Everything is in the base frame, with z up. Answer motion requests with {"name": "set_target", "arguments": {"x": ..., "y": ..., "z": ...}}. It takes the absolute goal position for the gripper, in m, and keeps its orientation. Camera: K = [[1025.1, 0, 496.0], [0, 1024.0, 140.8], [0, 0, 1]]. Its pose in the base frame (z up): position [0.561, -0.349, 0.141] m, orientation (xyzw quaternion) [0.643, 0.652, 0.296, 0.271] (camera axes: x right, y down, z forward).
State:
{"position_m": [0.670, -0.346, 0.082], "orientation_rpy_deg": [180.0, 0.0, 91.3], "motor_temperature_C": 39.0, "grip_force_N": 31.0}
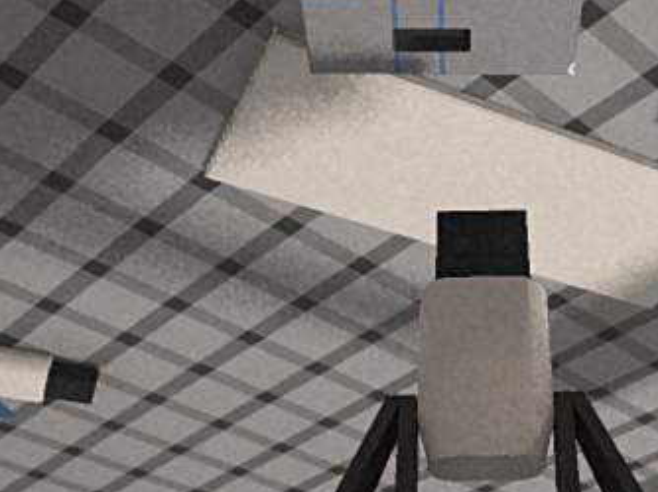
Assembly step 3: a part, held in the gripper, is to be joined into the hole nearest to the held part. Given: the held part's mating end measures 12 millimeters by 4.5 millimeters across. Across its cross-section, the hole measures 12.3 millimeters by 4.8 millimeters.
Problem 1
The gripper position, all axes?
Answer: [0.670, -0.346, 0.082]

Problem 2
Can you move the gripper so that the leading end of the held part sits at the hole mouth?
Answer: {"name": "set_target", "arguments": {"x": 0.668, "y": -0.353, "z": 0.048}}
